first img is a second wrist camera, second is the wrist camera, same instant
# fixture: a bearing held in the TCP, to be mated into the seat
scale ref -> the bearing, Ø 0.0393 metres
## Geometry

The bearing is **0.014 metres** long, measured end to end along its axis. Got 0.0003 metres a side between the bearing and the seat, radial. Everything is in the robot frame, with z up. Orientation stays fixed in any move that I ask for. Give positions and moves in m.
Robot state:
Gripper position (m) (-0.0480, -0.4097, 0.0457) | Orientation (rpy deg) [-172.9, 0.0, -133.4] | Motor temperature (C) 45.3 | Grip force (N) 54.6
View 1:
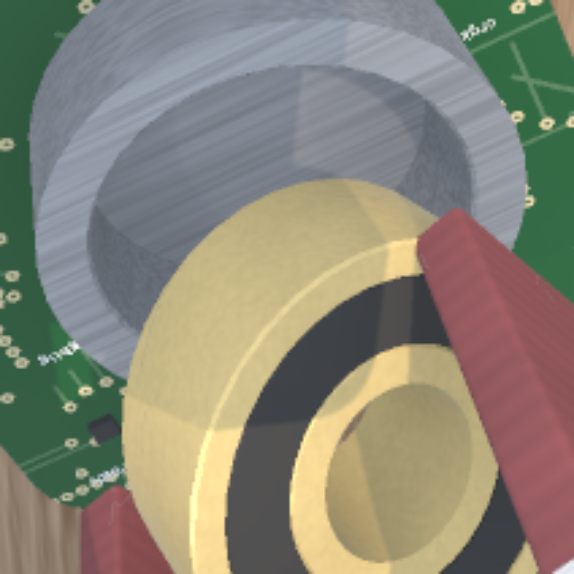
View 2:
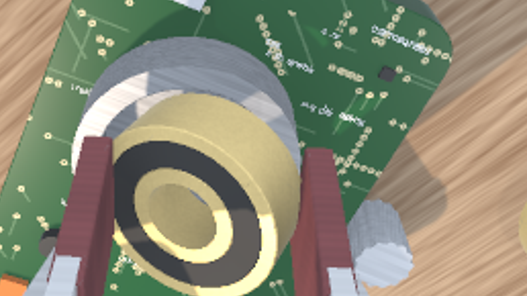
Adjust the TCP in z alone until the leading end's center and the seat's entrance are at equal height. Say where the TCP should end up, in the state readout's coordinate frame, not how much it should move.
(-0.0480, -0.4097, 0.0343)
